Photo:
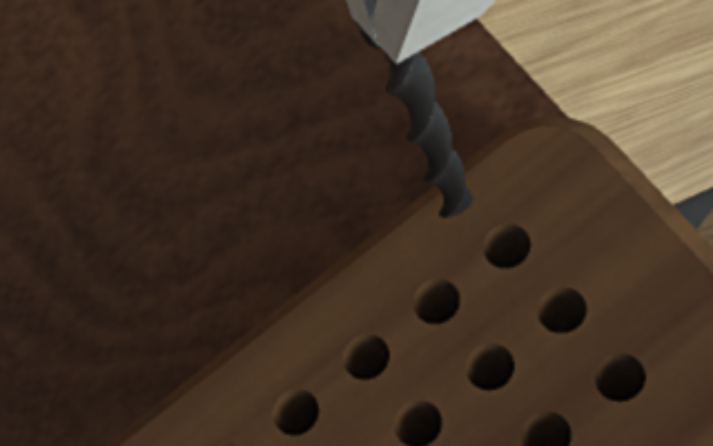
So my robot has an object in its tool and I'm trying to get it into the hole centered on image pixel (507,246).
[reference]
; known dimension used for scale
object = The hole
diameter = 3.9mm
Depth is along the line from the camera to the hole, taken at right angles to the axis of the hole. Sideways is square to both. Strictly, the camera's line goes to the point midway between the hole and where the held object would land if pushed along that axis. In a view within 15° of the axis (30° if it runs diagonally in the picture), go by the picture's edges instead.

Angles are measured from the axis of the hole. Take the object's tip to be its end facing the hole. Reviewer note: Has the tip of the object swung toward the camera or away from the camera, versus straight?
The tip has swung 5° away from the camera.
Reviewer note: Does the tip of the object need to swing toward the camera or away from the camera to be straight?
The tip needs to swing 5° toward the camera.
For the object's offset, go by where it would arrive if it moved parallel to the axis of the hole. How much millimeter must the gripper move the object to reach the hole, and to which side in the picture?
2.5 mm to the right
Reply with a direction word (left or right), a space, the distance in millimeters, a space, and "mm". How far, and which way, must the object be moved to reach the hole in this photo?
right 2.5 mm
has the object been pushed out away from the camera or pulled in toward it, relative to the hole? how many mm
pushed out away from the camera, 4.2 mm
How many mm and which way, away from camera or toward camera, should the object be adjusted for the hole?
4.2 mm toward the camera.
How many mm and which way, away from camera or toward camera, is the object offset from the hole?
4.2 mm away from the camera.
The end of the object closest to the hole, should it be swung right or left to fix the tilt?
It should be swung right.
